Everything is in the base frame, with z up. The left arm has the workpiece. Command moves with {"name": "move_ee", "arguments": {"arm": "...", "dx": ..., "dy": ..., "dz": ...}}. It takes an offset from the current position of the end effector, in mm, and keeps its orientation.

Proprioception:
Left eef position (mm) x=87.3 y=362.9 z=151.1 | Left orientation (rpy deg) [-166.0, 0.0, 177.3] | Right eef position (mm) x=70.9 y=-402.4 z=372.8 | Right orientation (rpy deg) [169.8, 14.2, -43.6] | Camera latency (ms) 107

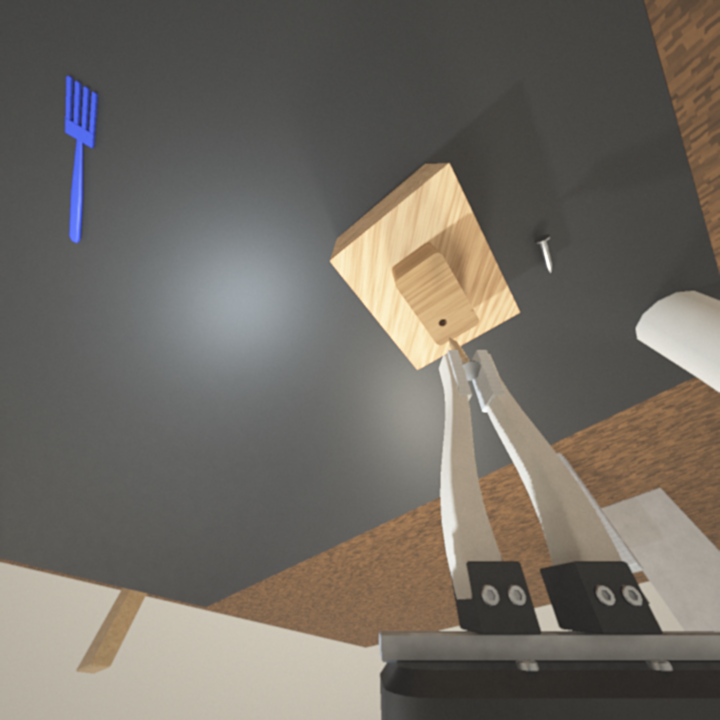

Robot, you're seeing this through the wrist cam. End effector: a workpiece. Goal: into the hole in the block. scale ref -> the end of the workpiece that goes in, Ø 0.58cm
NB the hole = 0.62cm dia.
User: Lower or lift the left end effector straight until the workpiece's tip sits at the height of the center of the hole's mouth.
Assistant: {"name": "move_ee", "arguments": {"arm": "left", "dx": 0.0, "dy": 0.0, "dz": -19.0}}
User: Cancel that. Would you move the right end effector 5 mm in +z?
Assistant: {"name": "move_ee", "arguments": {"arm": "right", "dx": 0.0, "dy": 0.0, "dz": 5.0}}
